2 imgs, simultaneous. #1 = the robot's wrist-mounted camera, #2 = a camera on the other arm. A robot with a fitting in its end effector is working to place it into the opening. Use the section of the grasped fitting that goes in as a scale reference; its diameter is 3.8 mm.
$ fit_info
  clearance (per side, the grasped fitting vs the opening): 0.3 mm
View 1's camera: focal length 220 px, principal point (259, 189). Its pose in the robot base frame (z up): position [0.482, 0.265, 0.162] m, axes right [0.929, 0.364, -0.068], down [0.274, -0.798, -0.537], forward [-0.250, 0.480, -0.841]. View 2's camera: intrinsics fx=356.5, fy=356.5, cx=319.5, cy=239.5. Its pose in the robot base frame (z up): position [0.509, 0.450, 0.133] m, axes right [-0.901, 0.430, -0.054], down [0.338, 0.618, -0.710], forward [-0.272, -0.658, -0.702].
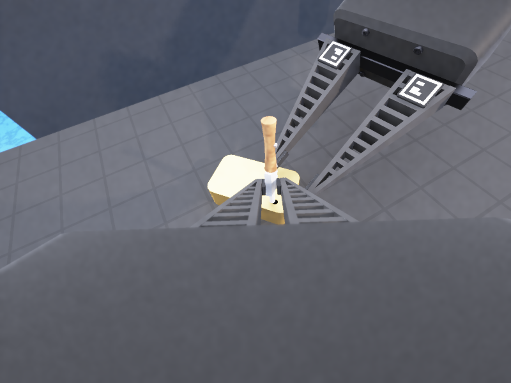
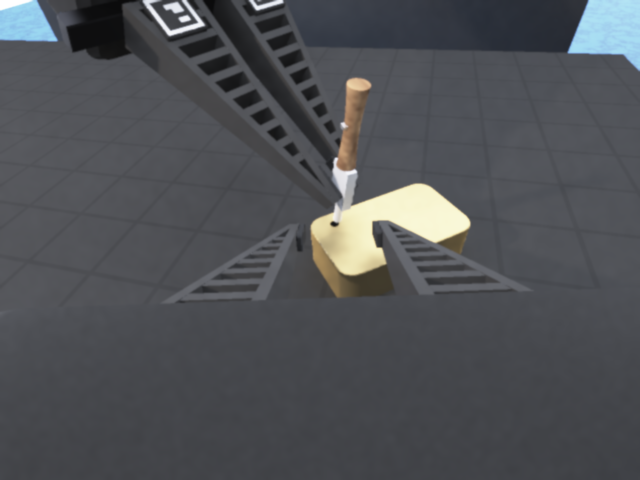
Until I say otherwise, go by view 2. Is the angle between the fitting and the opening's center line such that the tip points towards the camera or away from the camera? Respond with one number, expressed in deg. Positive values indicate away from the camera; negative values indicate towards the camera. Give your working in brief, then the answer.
Tip at (337, 219)
50 mm back along its center line: (352, 125)
If it were straight, that would be at (334, 117)
The difference has a component of 6.9 px towards the camera
At about 1.3 px/mm, that's 6.9 / 1.3 = 5.3 mm
Its tail end leans asin(5.3 / 50) = 6° that way, so its tip points away from the camera
=> 6
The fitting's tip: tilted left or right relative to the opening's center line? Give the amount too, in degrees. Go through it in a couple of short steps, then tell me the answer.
Tip at (337, 219)
50 mm back along its center line: (352, 125)
If it were straight, that would be at (334, 117)
The difference has a component of 17.1 px right
At about 2.77 px/mm, that's 17.1 / 2.77 = 6.2 mm
Its tail end leans asin(6.2 / 50) = 7° that way, so its tip points left
=> 7° left
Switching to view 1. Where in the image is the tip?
(272, 201)
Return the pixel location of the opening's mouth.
(275, 201)
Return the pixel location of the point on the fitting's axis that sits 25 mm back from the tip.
(271, 176)
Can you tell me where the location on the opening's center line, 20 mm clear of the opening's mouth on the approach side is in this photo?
(274, 186)
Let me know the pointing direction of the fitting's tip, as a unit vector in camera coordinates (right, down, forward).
[0.07, 0.67, 0.74]
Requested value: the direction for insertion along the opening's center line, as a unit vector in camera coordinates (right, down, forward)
[0.07, 0.54, 0.84]
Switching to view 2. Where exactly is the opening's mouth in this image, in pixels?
(334, 223)
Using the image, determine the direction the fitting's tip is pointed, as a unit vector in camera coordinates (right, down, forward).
[-0.07, 0.63, 0.77]
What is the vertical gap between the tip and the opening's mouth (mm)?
1.2
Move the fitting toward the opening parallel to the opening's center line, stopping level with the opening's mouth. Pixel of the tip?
(337, 221)
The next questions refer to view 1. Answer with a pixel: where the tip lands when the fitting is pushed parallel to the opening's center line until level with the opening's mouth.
(272, 201)
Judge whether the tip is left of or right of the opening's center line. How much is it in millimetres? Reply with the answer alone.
2.0 mm left
